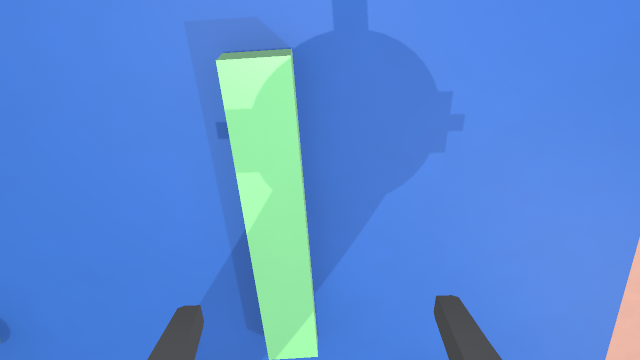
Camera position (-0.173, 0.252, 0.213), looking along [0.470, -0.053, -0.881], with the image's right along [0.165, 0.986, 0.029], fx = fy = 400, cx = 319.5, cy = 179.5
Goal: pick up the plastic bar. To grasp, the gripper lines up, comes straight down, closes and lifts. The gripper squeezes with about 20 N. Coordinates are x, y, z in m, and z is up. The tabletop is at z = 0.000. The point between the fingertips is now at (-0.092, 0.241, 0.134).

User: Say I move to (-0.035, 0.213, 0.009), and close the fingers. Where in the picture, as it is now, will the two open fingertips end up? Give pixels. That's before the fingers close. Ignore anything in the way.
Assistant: (233, 229) and (335, 225)

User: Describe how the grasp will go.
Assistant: It's held firmly, and lifts cleanly.
